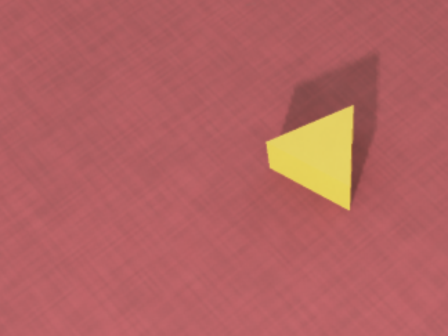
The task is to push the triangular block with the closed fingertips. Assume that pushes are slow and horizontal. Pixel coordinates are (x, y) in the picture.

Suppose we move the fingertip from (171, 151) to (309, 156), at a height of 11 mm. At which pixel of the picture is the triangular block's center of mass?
(323, 157)

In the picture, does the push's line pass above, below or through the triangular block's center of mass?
Through it

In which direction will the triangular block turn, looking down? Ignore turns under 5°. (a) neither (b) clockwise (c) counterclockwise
a
